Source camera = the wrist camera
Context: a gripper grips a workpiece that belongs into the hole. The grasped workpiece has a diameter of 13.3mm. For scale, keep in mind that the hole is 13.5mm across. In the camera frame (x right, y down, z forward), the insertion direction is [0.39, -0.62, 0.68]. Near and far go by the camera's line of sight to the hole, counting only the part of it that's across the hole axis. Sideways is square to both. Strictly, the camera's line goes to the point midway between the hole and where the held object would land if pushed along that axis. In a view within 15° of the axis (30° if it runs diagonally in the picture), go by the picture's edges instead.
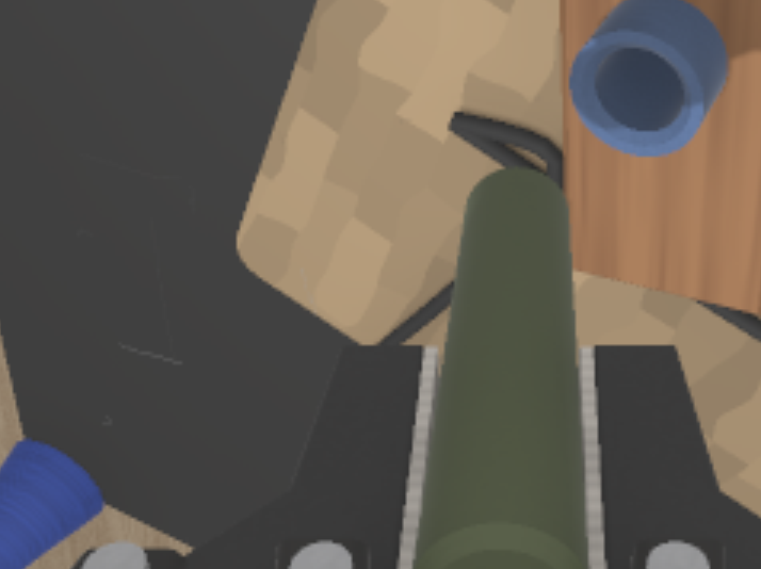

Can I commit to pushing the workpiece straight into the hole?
Not yet. Swing the workpiece's tail end 12.7 degrees left and 24.3 degrees farther from the camera, pivoting on its leading end. Move the workpiece 4.0 mm right and 4.1 mm closer to the camera. Then guide it straight in.
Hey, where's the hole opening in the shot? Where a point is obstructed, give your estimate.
(635, 96)
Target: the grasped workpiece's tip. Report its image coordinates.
(517, 212)
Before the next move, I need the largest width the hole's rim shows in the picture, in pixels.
95
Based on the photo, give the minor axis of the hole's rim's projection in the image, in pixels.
78
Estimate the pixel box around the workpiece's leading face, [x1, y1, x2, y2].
[475, 173, 558, 249]
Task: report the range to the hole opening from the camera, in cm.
17.1 cm
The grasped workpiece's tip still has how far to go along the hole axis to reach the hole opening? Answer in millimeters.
29.2 mm
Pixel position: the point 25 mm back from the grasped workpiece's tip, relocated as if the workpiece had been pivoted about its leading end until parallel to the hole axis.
(427, 336)
